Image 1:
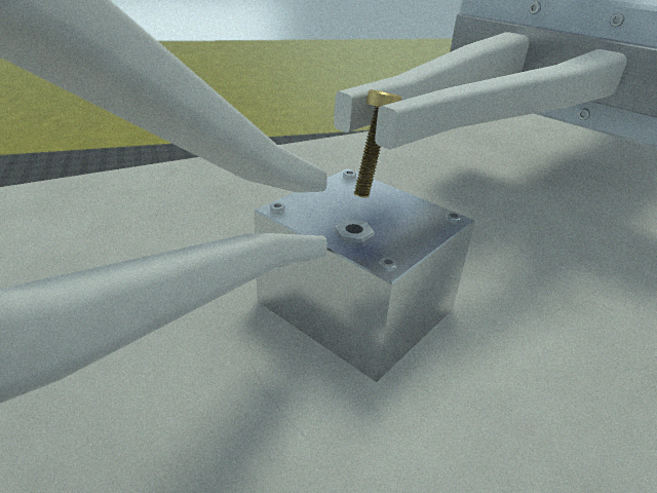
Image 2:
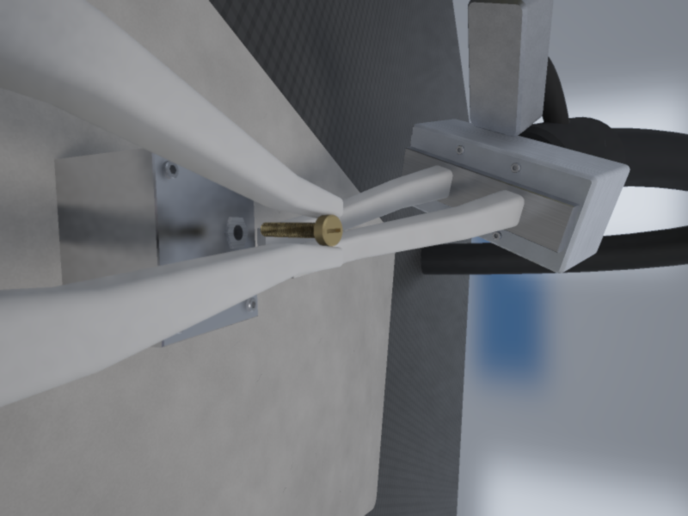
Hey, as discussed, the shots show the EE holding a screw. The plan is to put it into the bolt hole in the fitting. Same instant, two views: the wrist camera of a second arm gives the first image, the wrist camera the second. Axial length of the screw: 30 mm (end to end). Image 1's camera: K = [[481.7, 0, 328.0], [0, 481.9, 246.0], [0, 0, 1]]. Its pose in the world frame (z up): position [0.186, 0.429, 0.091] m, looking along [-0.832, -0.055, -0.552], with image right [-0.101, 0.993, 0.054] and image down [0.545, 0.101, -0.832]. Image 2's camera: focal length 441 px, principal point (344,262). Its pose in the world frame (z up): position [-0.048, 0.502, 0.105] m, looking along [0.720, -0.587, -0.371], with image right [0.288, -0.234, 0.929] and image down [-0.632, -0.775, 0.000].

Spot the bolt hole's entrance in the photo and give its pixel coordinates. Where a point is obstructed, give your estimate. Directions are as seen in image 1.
(354,228)
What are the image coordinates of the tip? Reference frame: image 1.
(361,195)
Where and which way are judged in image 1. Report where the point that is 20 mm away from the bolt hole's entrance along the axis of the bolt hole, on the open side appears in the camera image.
(360,169)
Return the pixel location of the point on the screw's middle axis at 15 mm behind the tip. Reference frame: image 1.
(373,145)
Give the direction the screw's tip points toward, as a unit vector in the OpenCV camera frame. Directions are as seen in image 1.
[-0.20, 0.92, 0.33]
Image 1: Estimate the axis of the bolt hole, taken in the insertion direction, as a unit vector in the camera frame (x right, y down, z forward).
[-0.05, 0.83, 0.55]
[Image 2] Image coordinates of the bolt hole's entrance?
(238,232)
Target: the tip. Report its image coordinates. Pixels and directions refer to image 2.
(265,229)
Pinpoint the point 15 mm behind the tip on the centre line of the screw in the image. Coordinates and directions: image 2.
(297,230)
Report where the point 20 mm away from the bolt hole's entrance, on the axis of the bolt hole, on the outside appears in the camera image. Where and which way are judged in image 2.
(288,231)
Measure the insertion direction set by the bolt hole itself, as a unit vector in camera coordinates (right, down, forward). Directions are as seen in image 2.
[-0.93, 0.00, 0.37]
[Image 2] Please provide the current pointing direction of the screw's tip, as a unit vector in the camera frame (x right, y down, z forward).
[-0.79, -0.06, 0.61]
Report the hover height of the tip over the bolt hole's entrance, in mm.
11.6 mm
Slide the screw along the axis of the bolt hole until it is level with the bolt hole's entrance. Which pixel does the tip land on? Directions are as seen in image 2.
(236,230)
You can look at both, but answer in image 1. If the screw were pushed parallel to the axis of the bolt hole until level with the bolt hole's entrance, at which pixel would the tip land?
(357,228)
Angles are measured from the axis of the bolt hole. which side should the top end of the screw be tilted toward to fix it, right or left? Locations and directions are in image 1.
left
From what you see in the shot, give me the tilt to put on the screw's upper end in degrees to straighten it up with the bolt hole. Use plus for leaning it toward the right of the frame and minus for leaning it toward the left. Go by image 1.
-7°
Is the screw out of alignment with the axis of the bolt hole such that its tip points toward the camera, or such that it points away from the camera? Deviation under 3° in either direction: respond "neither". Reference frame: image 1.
toward
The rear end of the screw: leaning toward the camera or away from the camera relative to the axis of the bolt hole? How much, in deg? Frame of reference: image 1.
away, 14°
